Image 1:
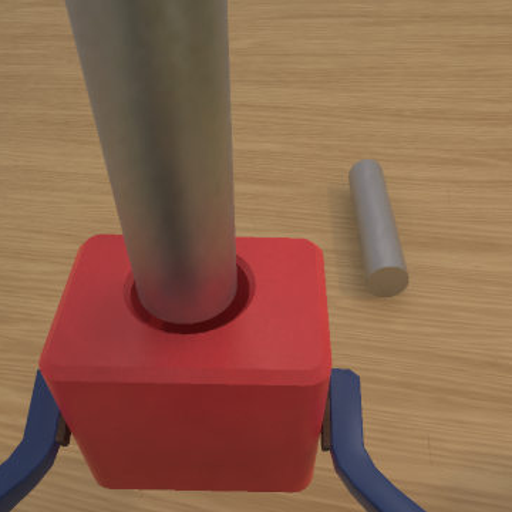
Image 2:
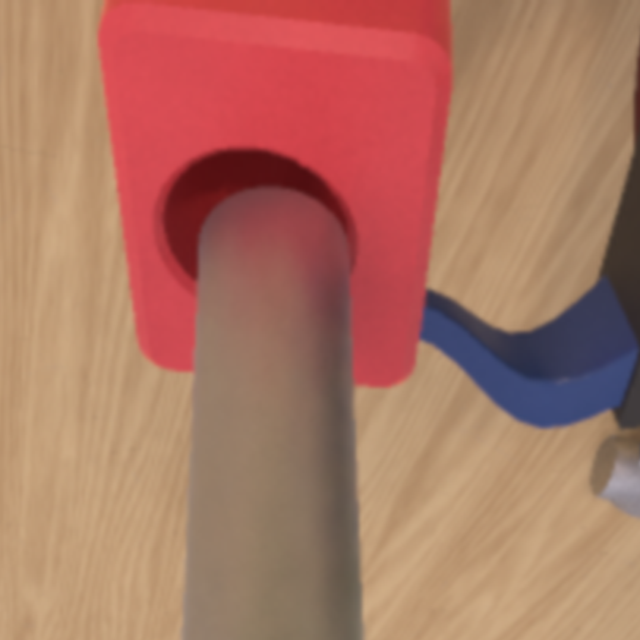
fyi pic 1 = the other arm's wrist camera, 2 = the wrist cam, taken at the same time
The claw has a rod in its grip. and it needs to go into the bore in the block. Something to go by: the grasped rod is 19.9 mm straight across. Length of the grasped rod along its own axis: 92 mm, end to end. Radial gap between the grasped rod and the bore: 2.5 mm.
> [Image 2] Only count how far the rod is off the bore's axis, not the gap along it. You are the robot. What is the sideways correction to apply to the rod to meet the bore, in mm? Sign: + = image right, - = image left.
-3 mm
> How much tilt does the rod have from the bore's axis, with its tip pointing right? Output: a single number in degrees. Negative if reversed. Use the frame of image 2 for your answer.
-3
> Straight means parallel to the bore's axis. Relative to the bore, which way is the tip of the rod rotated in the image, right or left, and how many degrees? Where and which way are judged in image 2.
Left, 3 degrees
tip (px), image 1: [187, 285]
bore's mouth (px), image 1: [190, 285]
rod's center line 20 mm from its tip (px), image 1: [176, 205]
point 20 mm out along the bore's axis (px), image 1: [179, 203]
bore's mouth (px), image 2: [256, 240]
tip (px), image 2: [274, 253]
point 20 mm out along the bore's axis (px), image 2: [246, 347]
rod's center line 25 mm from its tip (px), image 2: [274, 391]
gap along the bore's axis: 2 mm
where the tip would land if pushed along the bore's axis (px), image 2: [275, 241]
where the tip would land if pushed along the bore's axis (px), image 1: [188, 294]
